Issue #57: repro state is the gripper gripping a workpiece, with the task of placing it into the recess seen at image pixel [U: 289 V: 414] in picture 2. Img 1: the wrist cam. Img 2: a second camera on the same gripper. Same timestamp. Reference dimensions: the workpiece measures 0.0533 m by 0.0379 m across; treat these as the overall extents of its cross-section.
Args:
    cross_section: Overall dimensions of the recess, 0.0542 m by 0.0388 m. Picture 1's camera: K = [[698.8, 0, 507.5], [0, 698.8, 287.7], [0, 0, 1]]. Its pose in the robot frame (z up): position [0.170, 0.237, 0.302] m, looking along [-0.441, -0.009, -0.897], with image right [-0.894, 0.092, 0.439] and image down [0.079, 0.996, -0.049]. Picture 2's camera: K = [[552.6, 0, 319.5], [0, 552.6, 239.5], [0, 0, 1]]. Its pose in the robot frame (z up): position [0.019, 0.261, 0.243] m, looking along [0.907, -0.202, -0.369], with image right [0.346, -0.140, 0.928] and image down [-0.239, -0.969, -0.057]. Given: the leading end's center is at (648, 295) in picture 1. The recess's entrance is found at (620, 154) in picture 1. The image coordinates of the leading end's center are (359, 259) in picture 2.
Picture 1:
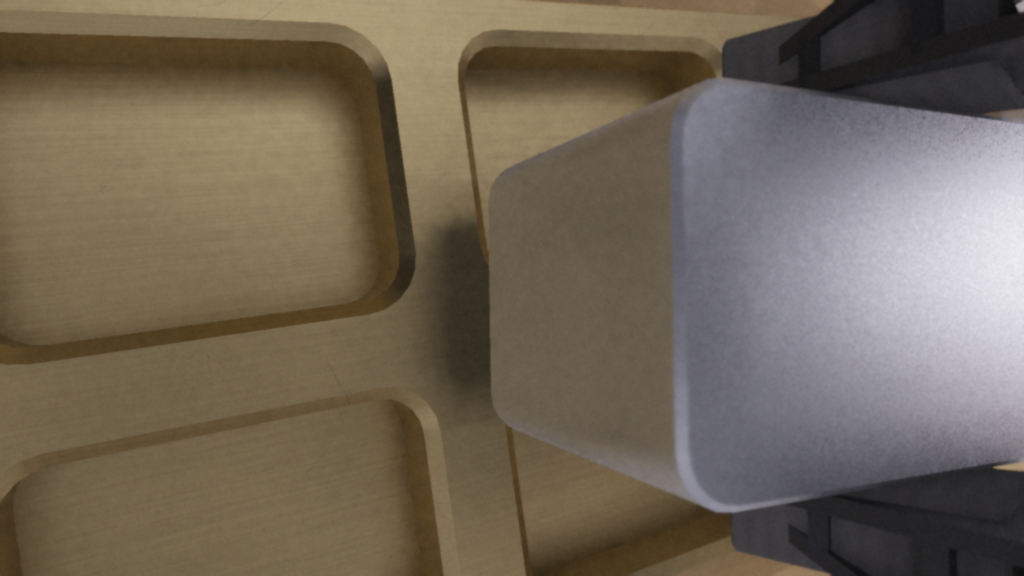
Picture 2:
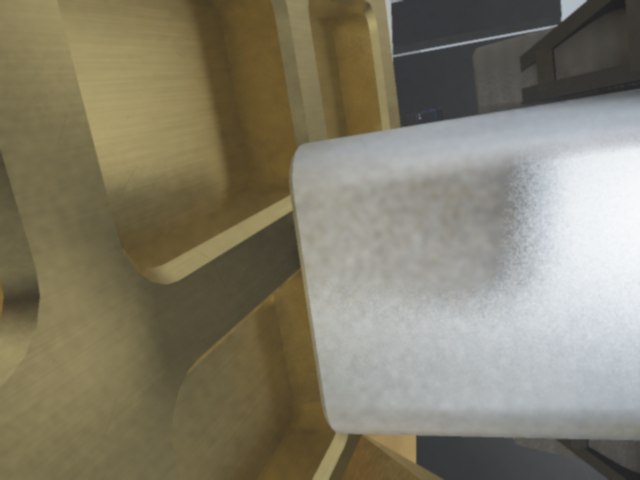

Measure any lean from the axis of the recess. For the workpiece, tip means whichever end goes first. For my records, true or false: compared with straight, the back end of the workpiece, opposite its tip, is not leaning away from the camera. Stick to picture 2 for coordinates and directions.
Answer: False
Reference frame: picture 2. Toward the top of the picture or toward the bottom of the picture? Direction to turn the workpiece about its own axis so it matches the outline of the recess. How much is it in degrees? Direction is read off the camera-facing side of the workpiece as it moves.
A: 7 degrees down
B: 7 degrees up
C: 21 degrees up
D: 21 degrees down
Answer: A
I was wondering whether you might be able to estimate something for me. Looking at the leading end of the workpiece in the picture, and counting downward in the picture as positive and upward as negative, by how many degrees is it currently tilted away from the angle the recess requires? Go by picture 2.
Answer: +2°
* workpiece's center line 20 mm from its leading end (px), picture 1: (740, 294)
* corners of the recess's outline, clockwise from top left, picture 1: (463, 40), (721, 48), (747, 248), (497, 282)
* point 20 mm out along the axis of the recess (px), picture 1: (697, 125)
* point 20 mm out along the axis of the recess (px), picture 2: (404, 421)
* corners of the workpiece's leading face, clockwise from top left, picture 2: (283, 151), (378, 147), (401, 319), (327, 443)
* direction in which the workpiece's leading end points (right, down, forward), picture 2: [-0.94, 0.09, 0.33]
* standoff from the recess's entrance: 0.0137 m
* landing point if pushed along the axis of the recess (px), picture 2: (284, 263)
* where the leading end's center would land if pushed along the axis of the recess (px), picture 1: (599, 298)
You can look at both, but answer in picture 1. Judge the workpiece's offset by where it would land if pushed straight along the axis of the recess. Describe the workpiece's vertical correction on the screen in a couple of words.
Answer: Move it up
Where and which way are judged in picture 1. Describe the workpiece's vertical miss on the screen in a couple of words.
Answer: Too far down
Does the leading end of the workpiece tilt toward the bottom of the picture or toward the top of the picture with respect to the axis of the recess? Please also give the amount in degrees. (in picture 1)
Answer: 1 degree up
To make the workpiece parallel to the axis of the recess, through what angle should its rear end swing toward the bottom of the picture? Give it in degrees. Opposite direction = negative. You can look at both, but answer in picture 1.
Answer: -1
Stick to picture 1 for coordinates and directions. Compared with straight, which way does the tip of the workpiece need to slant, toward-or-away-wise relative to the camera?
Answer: Toward the camera
